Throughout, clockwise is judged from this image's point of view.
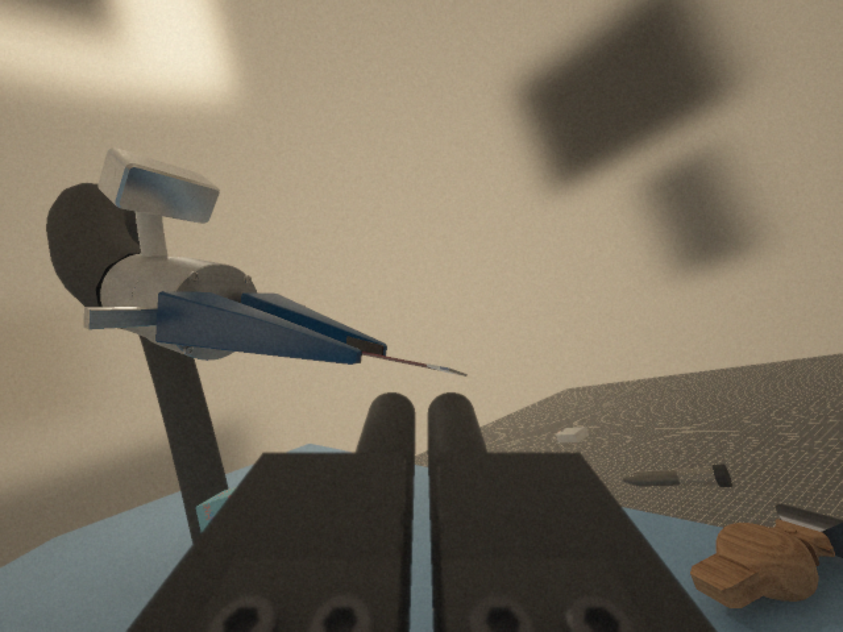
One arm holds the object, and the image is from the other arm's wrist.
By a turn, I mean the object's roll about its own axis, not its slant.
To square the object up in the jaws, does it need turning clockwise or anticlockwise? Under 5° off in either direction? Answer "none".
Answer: Anticlockwise
